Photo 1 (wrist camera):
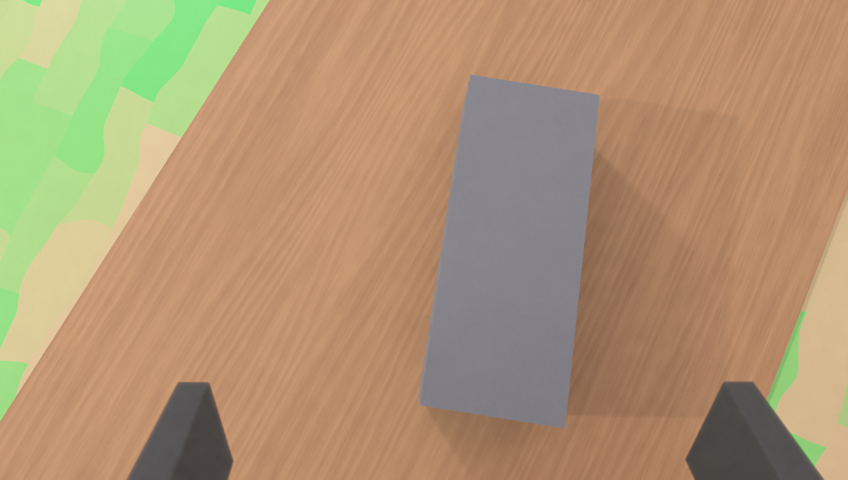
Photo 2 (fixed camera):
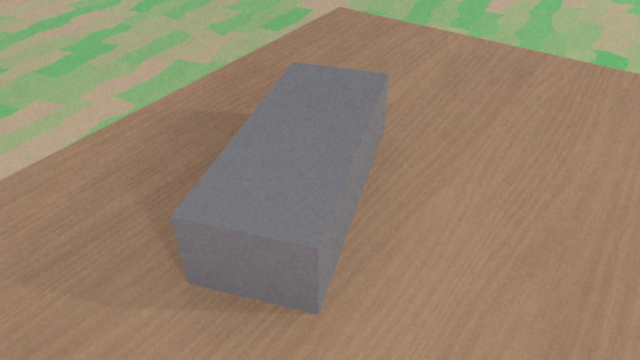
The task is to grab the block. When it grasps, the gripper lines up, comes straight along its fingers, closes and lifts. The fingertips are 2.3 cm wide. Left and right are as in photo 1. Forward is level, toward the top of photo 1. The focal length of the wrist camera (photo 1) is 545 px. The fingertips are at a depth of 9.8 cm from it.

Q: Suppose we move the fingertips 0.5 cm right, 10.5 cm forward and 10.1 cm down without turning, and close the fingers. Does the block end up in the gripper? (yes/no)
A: no

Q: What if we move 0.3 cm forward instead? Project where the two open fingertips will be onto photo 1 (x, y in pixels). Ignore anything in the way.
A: (223, 404) and (701, 403)

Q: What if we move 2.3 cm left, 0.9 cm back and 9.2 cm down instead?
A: (245, 411) and (499, 411)
